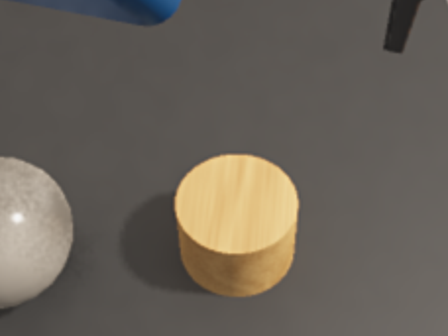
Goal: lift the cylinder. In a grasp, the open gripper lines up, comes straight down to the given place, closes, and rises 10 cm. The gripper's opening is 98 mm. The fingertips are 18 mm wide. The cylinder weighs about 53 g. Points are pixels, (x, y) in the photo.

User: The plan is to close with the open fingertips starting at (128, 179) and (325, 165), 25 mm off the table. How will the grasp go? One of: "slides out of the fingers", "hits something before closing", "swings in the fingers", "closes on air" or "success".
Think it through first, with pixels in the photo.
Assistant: Way in: clear.
The fingers overlap it by 12 mm from their tips.
They meet a corner or a slope.
That's too steep for friction to hold.
Answer: slides out of the fingers
